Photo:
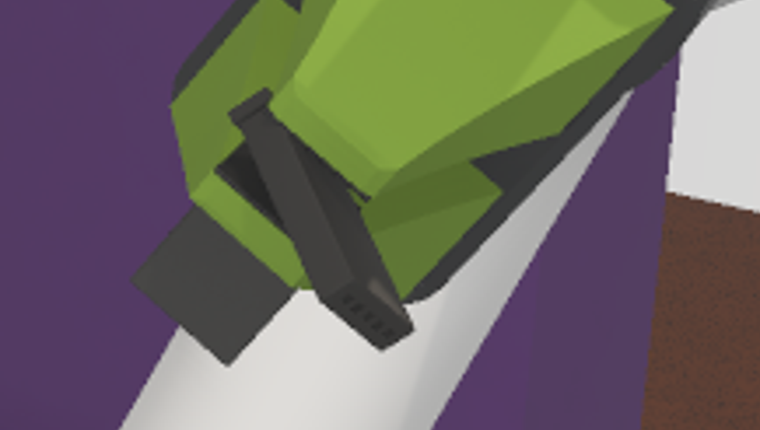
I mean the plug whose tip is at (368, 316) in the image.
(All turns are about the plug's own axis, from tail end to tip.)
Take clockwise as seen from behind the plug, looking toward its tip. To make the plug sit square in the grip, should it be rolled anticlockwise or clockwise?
clockwise

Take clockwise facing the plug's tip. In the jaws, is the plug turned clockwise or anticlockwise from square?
clockwise
